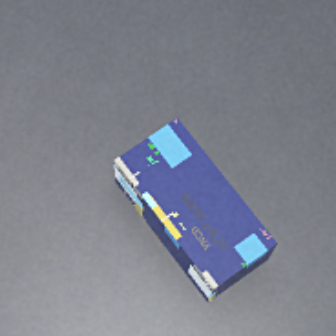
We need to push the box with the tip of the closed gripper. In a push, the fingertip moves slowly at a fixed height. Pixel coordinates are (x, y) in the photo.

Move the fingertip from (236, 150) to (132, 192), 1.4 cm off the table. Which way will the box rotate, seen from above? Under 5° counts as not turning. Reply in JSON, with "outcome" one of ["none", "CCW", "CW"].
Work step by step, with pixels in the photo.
In the photo, it goes mostly left.
The center of mass is at (192, 210).
The push's line passes above the center of mass.
Pushing left, above the center of mass, turns it counterclockwise.
Answer: {"outcome": "CCW"}
